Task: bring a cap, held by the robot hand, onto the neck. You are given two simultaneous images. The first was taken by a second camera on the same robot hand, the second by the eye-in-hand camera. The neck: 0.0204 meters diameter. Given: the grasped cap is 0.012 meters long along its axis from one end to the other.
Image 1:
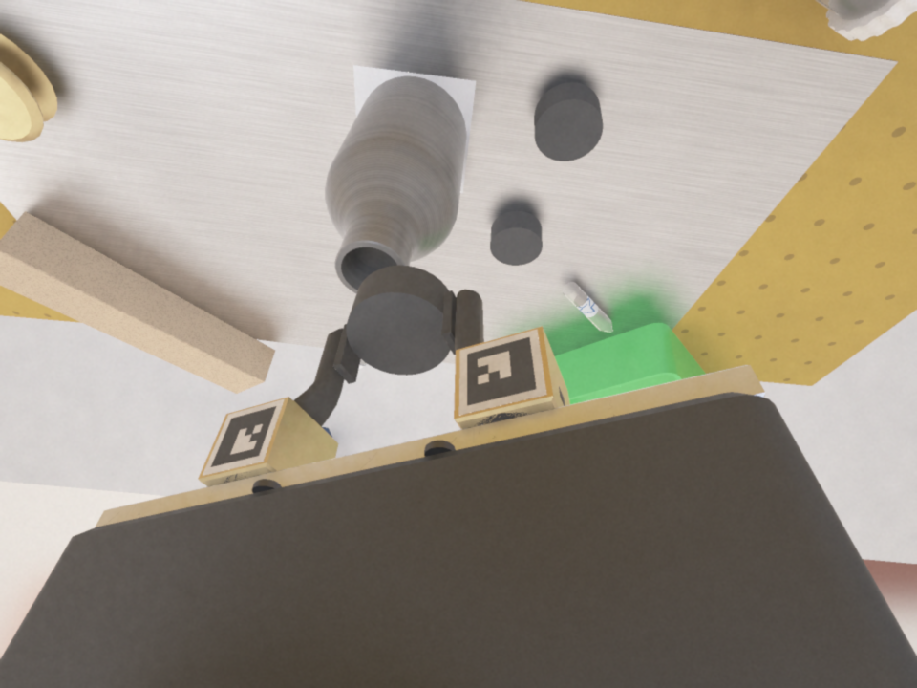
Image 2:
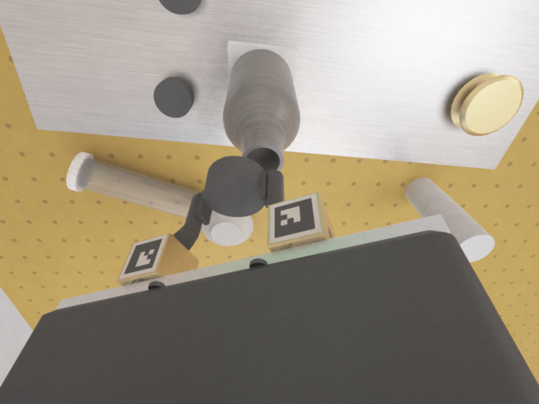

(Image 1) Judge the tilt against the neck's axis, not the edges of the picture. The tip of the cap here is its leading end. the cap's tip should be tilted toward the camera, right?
yes
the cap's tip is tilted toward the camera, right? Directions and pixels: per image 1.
no
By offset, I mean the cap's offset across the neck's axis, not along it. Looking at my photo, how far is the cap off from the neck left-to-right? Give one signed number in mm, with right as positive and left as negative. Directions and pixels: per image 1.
+11.4 mm
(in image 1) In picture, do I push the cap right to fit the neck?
No
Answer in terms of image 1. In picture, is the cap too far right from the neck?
Yes
